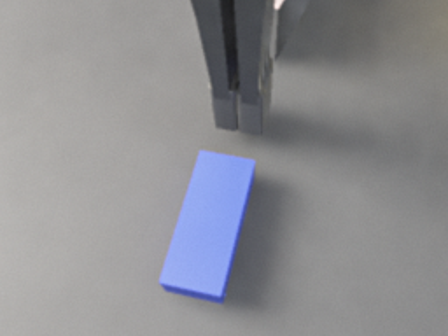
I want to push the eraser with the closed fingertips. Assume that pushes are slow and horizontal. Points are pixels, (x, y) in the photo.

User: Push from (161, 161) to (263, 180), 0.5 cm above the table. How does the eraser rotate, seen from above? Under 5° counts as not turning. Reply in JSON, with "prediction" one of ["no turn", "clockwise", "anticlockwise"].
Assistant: {"prediction": "clockwise"}
